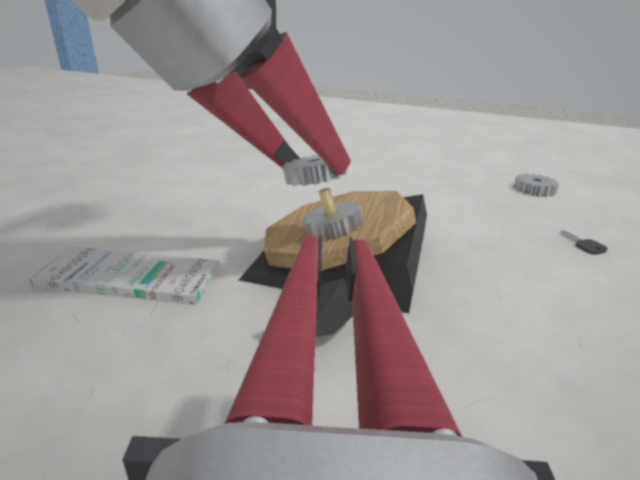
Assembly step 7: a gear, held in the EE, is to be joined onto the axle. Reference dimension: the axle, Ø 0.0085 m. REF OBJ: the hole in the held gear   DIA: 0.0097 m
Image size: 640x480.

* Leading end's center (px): (316, 177)
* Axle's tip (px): (324, 189)
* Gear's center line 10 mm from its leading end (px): (314, 162)
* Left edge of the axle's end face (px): (318, 191)
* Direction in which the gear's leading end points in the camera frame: [0.17, 0.92, 0.35]
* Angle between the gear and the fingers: 33.8°
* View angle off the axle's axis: 74.1°
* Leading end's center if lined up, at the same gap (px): (320, 176)
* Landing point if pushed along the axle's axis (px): (320, 190)
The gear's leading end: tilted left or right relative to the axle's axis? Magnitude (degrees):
Left, 5.6°
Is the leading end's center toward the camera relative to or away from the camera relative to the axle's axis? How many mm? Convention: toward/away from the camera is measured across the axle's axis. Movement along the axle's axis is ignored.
Hard to tell from this view: probably between 6.0 mm toward and 5.0 mm away. I'd look again from closer, or from another side.
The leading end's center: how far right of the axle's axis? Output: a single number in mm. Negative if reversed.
-2.6
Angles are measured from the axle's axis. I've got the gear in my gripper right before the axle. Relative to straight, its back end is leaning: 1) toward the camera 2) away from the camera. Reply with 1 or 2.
2
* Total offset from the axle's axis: 3.3 mm
